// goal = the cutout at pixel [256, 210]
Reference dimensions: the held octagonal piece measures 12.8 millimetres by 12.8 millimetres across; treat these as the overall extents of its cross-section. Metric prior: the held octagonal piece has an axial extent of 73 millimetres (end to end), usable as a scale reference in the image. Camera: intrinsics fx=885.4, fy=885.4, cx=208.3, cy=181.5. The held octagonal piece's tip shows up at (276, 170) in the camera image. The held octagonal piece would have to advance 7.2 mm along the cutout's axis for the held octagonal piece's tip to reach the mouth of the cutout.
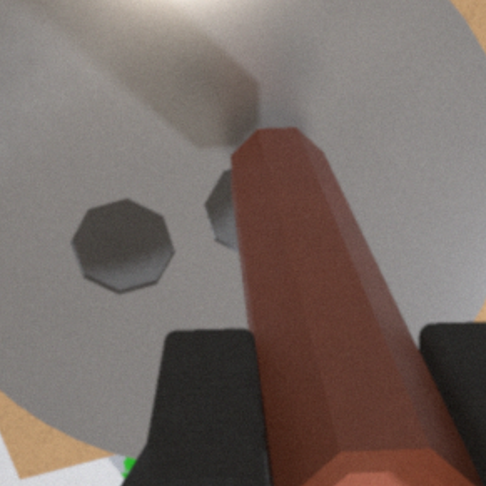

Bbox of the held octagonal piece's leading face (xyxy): [236, 131, 316, 208]
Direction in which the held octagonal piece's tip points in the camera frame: [-0.02, -0.32, 0.95]
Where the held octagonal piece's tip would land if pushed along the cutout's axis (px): (272, 155)
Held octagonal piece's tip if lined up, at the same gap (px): (260, 227)
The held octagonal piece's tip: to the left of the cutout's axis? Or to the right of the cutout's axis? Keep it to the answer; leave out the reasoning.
Right
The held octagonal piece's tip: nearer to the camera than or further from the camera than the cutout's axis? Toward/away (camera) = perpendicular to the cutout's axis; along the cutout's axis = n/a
Nearer
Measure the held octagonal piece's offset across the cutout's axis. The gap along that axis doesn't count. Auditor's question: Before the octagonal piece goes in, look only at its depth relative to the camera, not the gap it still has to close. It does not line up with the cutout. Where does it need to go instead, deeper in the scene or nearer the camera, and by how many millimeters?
Deeper in the scene, 7.7 mm
